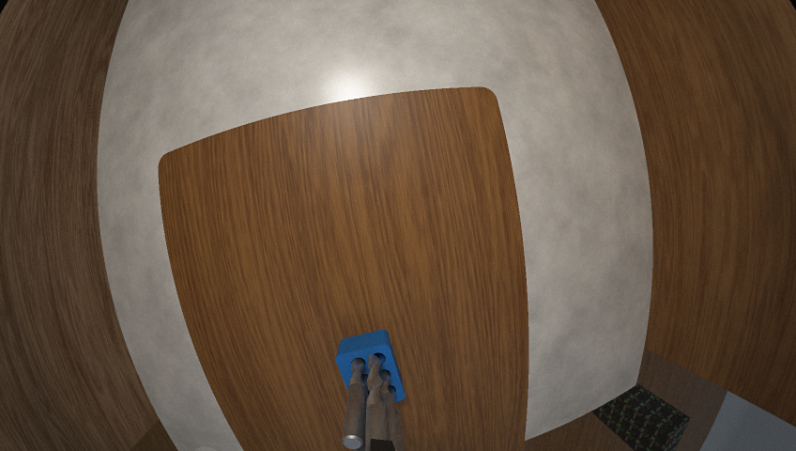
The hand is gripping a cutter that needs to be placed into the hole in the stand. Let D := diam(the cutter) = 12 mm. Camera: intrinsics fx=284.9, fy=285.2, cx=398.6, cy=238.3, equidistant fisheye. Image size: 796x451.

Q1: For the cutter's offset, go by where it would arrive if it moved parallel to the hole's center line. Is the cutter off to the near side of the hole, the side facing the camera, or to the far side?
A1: near

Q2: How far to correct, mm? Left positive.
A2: -2.9 mm

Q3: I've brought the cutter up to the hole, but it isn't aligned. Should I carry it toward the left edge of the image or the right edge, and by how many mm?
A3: The right edge, 2.9 mm
